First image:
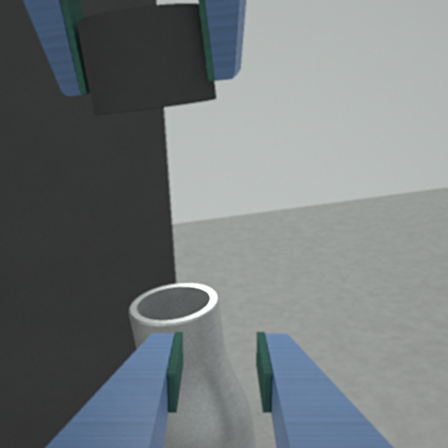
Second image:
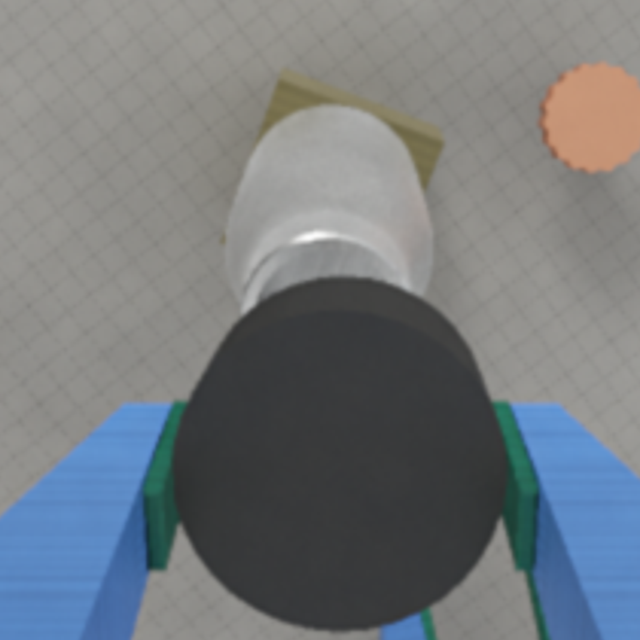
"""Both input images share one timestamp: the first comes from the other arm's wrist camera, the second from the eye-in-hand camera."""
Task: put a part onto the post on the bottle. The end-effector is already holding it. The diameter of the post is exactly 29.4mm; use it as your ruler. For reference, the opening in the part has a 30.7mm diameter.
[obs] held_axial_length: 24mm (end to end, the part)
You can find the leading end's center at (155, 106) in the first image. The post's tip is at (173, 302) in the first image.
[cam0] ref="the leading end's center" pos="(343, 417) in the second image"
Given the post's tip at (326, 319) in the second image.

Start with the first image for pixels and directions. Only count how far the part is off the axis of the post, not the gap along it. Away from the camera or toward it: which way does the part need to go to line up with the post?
toward
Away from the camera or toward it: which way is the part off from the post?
away
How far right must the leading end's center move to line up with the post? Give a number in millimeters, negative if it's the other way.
-4.5
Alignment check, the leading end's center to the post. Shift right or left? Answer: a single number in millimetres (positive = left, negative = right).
4.5
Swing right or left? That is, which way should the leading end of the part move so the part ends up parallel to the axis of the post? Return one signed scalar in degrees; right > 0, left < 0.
1
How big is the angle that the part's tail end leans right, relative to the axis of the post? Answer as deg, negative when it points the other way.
1
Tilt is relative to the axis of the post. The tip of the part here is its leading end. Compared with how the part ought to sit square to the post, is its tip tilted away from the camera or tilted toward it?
Toward it
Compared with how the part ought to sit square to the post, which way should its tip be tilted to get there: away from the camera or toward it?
Away from the camera
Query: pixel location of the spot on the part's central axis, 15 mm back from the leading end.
(147, 49)
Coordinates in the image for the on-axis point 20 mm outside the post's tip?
(163, 244)
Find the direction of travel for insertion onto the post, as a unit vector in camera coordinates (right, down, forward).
[0.12, 0.88, 0.47]
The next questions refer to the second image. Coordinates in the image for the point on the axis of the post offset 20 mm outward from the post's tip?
(325, 358)
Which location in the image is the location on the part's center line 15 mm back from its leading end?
(340, 452)
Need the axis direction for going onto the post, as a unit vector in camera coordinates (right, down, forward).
[0.00, -0.33, 0.94]
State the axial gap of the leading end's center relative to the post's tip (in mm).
59.6 mm
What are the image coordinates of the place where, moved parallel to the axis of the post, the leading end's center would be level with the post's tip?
(343, 286)
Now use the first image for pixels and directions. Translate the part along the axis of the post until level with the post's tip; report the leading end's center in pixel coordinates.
(186, 294)
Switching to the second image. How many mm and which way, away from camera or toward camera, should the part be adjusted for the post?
5.9 mm away from the camera.
